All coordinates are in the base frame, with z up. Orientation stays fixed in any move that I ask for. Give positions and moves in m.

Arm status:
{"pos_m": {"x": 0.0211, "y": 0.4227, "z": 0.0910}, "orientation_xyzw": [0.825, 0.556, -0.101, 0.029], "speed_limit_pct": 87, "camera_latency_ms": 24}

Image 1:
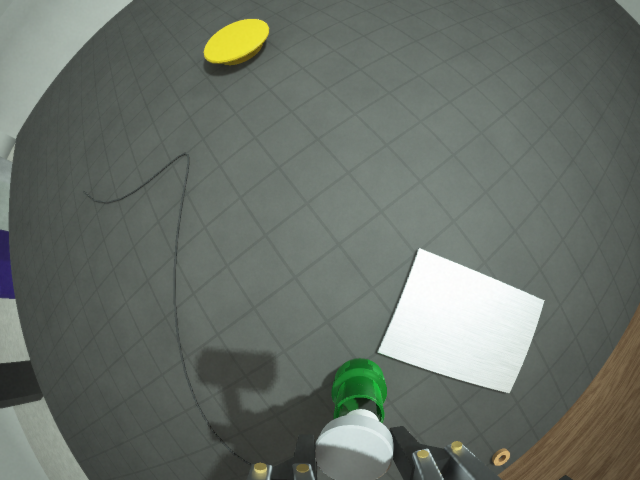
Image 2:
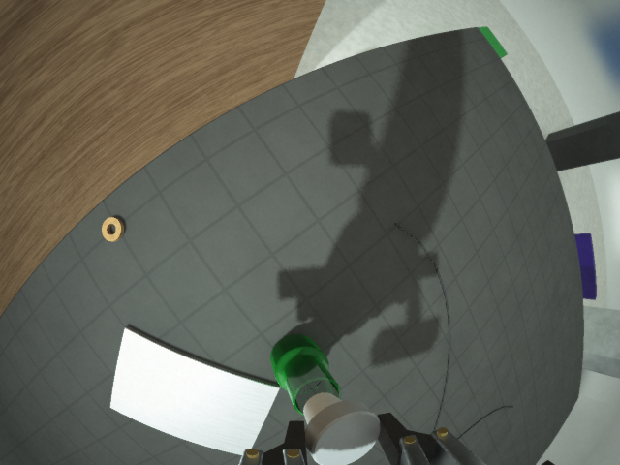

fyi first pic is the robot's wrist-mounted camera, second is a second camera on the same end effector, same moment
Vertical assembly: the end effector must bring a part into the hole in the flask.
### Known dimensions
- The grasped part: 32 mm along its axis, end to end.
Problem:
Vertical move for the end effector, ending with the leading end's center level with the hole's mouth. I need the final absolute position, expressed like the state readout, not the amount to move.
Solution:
{"x": 0.0211, "y": 0.4227, "z": 0.0821}

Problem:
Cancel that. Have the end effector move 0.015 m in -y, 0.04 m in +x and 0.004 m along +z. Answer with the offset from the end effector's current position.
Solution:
{"x": 0.0400, "y": -0.0150, "z": 0.0040}
